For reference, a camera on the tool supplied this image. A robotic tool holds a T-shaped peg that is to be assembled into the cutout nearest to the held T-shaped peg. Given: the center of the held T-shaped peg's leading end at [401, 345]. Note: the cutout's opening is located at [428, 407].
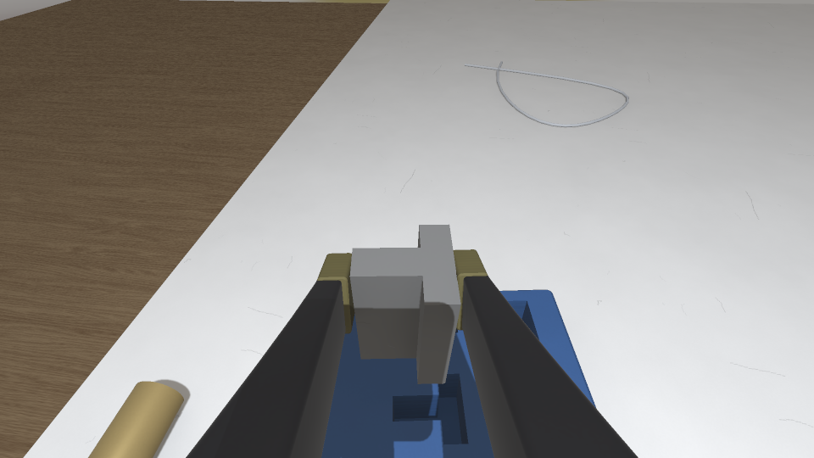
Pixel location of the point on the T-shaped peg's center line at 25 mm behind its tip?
[402, 308]

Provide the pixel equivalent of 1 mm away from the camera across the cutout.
2.3

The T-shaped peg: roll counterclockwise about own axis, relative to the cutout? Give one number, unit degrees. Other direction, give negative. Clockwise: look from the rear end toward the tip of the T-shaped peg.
0

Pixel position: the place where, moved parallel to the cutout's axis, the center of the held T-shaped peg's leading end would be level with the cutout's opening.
[403, 394]

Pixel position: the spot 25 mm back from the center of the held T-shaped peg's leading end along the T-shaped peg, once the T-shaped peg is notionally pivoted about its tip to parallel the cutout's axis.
[399, 303]

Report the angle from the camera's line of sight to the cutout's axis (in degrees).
26

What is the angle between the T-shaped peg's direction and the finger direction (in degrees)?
65

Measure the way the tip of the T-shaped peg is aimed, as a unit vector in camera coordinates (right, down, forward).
[-0.02, 0.70, 0.71]

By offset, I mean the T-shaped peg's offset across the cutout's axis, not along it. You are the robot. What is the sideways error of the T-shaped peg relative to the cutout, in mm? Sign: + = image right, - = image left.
-10.7 mm

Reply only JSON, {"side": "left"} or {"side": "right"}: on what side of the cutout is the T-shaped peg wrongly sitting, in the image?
{"side": "left"}

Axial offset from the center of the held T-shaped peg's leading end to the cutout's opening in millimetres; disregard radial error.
38.8 mm

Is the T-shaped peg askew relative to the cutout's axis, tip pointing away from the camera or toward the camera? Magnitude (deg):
5° away

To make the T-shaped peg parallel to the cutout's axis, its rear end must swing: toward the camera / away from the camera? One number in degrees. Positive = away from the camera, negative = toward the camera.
5

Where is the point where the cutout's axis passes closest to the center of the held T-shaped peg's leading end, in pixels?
[429, 358]

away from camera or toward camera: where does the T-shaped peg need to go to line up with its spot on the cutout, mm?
toward camera, 5.9 mm

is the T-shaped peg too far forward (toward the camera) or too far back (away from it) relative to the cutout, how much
too far back, 5.9 mm

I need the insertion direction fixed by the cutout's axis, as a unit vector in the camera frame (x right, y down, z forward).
[0.02, 0.76, 0.65]
